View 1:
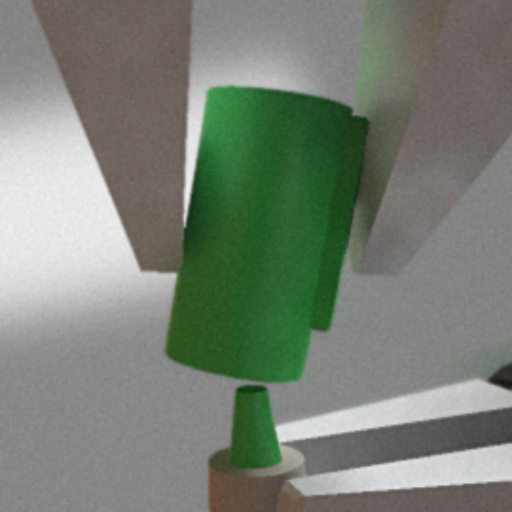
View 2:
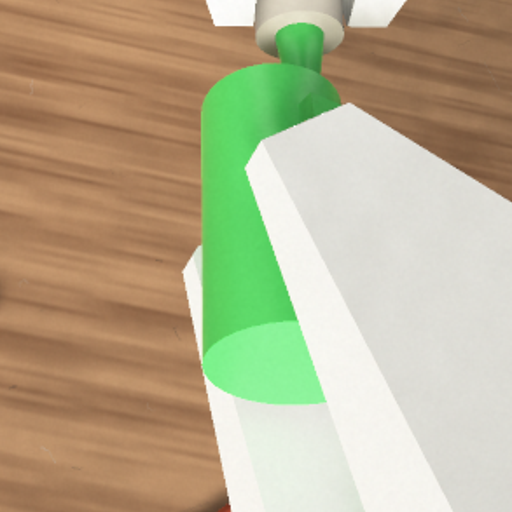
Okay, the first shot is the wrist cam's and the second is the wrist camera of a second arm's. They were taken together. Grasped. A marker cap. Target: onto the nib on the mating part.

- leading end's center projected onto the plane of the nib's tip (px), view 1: (233, 381)
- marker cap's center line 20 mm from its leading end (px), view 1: (259, 214)
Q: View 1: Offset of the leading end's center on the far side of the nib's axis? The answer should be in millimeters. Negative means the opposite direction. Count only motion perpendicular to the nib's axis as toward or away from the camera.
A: 4
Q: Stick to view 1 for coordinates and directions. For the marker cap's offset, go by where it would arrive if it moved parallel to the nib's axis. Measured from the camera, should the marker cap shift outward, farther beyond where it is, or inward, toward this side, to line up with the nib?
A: Inward
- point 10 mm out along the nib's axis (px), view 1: (246, 311)
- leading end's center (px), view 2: (270, 111)
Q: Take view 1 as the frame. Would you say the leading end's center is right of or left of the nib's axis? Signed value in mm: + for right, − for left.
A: -2
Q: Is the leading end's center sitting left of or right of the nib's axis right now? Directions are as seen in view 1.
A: left
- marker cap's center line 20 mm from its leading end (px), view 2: (283, 241)
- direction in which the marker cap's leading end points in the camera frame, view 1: [-0.16, 0.98, 0.12]
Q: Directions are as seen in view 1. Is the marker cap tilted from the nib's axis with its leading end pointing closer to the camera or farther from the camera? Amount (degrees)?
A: 4 degrees closer
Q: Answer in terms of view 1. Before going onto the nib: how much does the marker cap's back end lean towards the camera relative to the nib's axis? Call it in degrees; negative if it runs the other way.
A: -4
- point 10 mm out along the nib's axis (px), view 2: (308, 163)
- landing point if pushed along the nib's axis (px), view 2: (270, 97)
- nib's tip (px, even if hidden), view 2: (303, 94)
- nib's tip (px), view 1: (251, 388)
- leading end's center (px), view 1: (232, 365)
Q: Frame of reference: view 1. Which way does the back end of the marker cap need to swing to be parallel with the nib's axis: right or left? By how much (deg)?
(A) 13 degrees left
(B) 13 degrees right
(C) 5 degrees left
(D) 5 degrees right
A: A
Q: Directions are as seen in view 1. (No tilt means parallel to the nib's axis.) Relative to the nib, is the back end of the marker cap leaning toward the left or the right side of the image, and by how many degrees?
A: Toward the right side, 13 degrees
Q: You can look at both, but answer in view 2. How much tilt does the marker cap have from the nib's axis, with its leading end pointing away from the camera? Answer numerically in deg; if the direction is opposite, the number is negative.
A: 14
